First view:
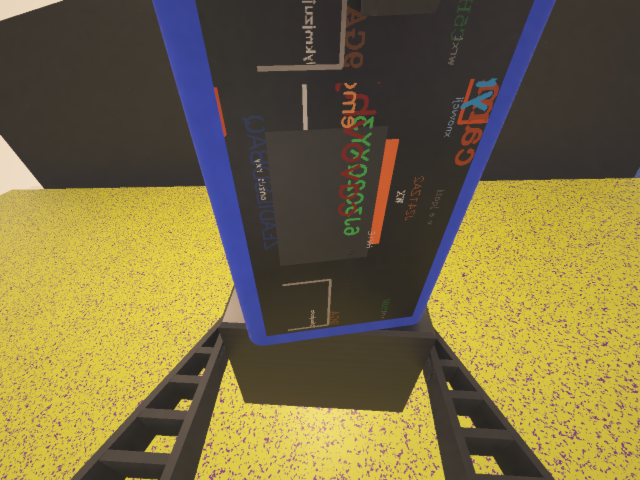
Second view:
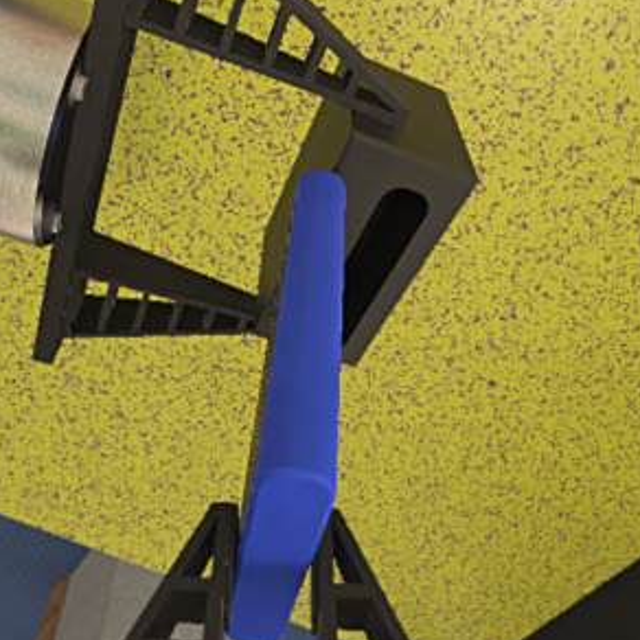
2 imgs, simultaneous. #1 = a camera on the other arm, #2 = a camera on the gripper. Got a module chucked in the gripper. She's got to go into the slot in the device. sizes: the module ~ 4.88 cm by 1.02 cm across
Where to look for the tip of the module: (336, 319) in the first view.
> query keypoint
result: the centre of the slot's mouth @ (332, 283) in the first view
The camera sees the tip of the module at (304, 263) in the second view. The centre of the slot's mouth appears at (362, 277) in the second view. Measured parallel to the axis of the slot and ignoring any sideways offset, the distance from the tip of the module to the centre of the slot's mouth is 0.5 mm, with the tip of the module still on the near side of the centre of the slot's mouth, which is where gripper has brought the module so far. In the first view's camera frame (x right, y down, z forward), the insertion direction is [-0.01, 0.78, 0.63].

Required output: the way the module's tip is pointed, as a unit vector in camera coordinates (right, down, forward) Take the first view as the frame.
[-0.01, 0.74, 0.67]

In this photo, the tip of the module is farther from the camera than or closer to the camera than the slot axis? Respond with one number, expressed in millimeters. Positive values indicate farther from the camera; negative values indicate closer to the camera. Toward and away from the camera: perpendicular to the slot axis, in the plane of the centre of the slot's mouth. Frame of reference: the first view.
-14.4

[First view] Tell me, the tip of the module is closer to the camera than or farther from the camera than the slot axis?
closer

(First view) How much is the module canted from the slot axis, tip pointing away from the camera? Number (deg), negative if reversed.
3

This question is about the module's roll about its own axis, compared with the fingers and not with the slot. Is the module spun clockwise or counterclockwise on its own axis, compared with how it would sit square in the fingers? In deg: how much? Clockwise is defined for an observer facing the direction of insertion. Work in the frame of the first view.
clockwise, 8 deg

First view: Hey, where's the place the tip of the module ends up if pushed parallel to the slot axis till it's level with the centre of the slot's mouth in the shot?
(336, 321)

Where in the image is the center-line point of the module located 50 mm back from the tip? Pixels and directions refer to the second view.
(286, 423)

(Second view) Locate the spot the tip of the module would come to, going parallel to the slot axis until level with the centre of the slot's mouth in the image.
(304, 262)

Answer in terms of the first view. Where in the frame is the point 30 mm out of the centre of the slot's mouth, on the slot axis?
(336, 203)

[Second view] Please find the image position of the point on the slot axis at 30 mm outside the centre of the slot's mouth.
(369, 364)

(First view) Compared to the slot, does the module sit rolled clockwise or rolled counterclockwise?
counterclockwise

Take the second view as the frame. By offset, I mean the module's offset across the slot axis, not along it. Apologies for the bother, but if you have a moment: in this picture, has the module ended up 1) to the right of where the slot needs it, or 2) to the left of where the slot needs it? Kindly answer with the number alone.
2

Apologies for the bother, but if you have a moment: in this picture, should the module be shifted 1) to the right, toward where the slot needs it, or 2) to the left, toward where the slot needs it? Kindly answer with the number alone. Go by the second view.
1
